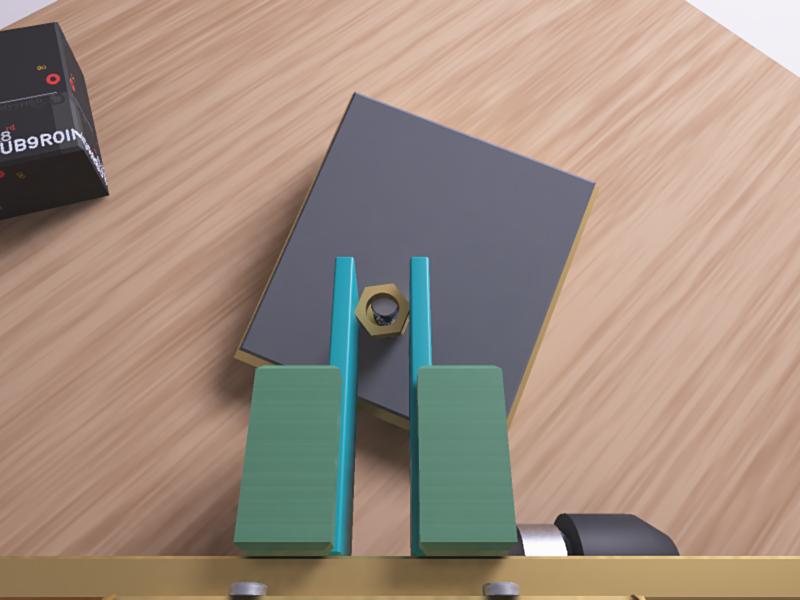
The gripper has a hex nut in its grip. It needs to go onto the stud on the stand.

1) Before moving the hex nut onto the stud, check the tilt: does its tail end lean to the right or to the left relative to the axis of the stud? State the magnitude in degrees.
Right, 1 degree
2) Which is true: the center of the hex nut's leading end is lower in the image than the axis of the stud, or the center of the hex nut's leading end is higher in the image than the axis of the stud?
Lower
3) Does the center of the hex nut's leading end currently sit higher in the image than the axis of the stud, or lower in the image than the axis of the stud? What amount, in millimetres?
Lower, 2.5 mm
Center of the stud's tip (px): (384, 302)
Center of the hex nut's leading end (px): (383, 314)
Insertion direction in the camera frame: [0.02, 0.16, 0.99]
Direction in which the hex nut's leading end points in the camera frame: [0.00, 0.21, 0.98]
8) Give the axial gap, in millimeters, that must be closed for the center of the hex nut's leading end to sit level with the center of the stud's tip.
Hard to tell when looking along the axis: roughly 0 to 3 mm. A side view would help.
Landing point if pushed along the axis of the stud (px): (383, 314)
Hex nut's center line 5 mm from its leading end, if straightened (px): (382, 310)
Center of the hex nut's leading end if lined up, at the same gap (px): (384, 301)
